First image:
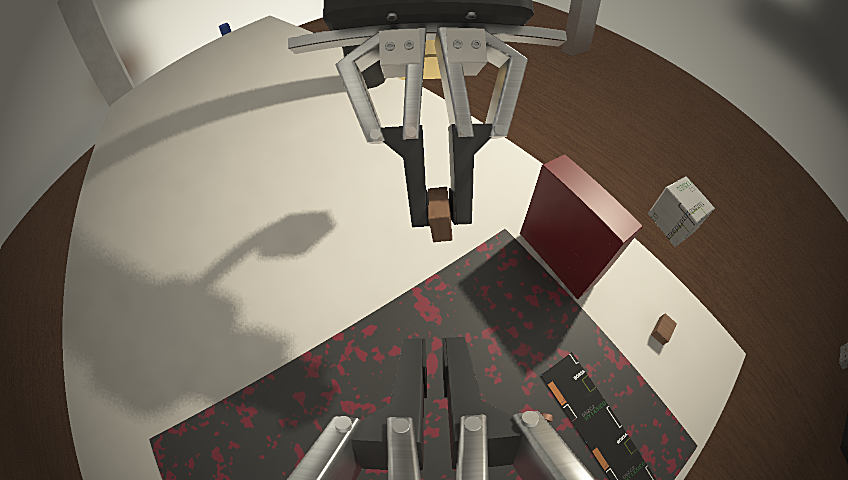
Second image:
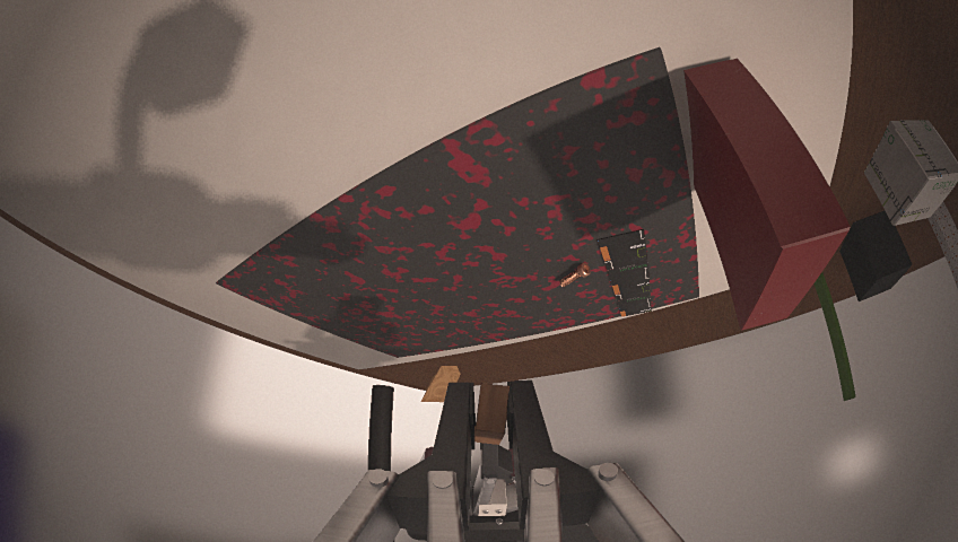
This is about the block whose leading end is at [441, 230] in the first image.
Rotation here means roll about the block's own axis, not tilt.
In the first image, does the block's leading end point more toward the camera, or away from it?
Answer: toward

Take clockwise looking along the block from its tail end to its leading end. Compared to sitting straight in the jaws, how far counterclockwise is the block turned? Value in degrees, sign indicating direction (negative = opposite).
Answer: -7

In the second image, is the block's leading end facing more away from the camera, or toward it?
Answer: away
